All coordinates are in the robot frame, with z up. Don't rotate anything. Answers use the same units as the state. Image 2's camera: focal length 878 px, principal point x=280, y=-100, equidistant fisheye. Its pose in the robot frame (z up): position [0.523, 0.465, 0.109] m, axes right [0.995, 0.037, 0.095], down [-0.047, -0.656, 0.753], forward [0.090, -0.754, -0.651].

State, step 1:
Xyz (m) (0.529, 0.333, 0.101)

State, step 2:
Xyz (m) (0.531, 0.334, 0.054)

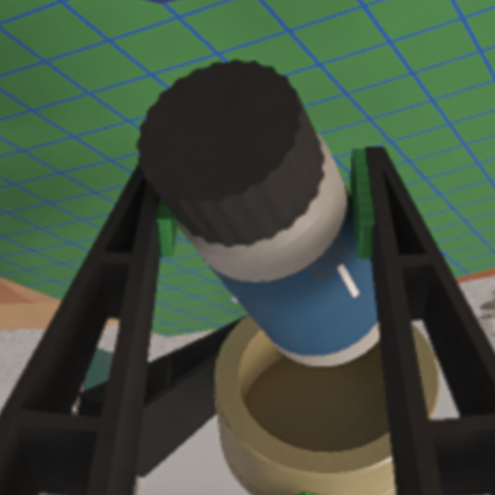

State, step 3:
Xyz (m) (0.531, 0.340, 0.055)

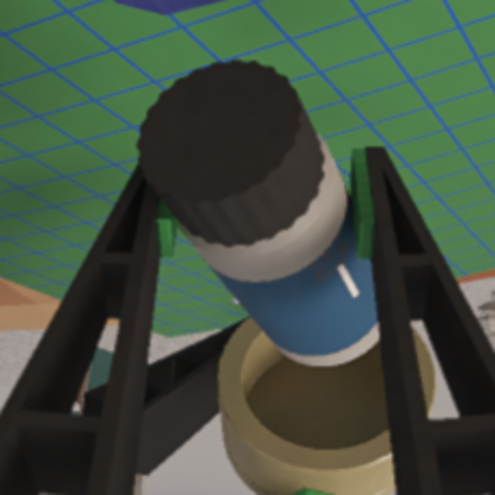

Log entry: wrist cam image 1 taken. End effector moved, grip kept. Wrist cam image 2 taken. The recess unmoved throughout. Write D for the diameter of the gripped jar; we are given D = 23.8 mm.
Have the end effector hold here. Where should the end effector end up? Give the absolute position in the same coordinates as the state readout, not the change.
(0.531, 0.340, 0.055)
